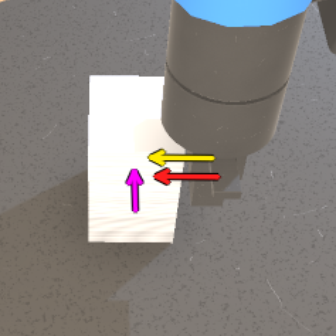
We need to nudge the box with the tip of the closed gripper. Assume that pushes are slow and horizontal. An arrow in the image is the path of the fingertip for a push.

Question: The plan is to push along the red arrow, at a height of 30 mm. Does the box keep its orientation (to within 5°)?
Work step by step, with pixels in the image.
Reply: The push goes from [217, 177] to [156, 176].
In the image, it goes mostly left.
The center of mass is at [132, 161]. Projected to the push's height, it's at [131, 176].
The push's line passes through the center of mass.
Pushing left, through the center of mass, slides it with almost no turn.
Answer: Yes.
